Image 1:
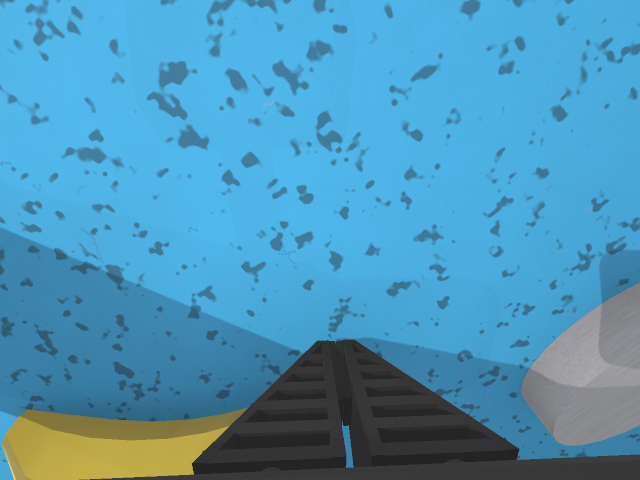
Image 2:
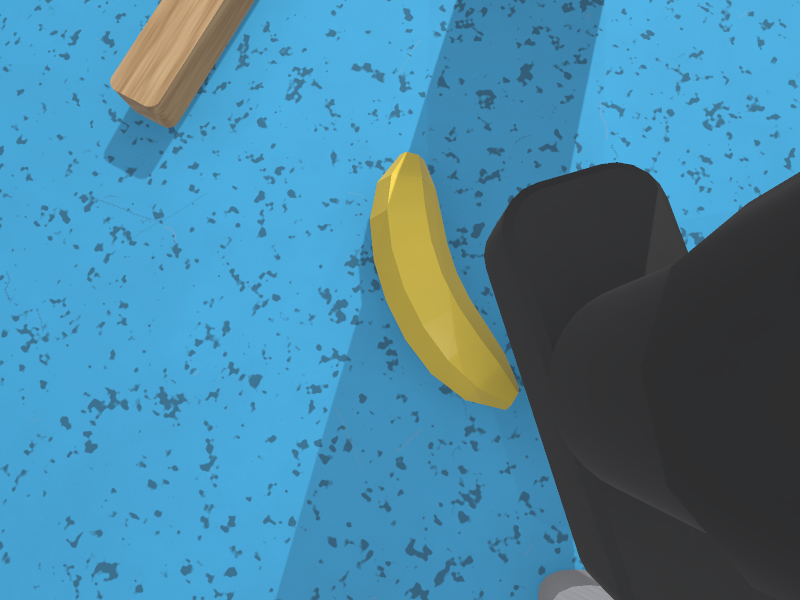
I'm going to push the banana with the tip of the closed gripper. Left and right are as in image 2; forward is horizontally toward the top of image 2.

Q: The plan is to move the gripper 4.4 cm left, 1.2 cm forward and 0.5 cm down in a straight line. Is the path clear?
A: No.
